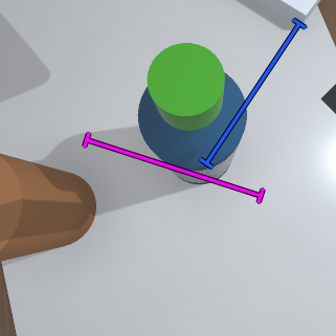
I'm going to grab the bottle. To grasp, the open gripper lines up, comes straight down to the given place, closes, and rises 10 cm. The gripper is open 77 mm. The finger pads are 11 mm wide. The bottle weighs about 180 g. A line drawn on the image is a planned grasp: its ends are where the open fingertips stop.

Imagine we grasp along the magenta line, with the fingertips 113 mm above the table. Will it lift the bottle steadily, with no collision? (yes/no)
no
